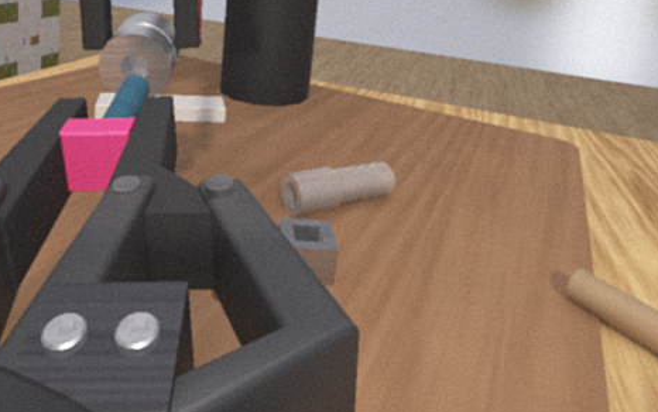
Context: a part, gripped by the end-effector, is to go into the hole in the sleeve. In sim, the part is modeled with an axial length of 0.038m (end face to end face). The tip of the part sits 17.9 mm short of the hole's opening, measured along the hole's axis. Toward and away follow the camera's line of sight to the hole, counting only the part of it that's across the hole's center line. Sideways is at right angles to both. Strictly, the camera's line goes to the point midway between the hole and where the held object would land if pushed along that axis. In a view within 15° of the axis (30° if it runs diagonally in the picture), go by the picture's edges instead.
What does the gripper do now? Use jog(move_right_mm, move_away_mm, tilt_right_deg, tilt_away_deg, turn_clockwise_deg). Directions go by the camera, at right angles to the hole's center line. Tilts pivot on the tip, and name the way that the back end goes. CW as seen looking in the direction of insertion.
jog(-3.0, 3.6, 0, 0, 0)
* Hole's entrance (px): (134, 67)
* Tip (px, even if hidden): (136, 87)
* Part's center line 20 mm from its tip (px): (118, 122)
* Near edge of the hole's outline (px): (140, 56)
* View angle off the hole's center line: 26 degrees
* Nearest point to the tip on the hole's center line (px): (120, 92)
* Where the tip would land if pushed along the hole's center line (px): (148, 62)
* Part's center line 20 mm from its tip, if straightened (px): (118, 122)
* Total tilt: 0 degrees
